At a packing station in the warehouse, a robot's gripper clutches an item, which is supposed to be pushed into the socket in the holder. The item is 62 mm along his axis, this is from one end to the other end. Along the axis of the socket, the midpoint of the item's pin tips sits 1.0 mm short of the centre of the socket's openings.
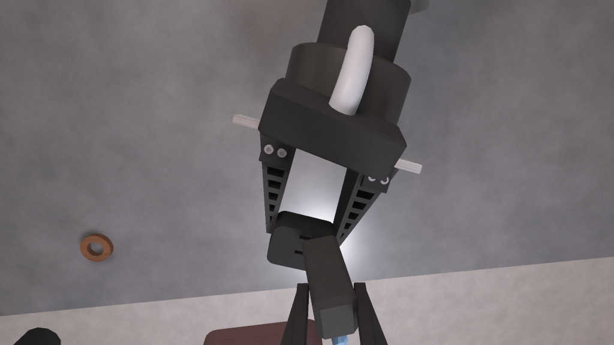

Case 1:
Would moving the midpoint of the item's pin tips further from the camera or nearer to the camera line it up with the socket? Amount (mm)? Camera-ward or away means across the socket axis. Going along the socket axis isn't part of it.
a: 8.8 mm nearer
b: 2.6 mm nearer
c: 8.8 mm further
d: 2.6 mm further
c
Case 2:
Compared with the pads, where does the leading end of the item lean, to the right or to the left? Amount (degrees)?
Left, 10°
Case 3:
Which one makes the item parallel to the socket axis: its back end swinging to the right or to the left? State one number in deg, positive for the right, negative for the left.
-8
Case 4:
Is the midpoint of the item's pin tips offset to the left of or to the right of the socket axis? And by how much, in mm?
Right, 8.8 mm
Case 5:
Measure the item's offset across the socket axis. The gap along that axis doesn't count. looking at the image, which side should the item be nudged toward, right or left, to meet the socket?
left
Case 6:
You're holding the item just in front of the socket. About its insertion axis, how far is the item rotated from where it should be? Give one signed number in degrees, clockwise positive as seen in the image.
-23°
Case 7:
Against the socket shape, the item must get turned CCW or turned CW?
CW
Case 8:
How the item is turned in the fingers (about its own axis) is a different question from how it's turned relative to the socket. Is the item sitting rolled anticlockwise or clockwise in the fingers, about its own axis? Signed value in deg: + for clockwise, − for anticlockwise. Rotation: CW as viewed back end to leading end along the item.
-3
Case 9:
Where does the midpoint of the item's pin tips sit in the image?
(315, 235)
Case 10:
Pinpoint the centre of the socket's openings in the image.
(302, 245)
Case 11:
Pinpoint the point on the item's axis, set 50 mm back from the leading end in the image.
(332, 301)
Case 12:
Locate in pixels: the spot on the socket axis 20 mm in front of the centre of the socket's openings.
(301, 267)
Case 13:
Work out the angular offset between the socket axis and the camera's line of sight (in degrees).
39°
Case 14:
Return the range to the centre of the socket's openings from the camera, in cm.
20.3 cm
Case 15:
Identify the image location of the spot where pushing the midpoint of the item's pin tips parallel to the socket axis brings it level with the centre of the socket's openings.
(315, 235)
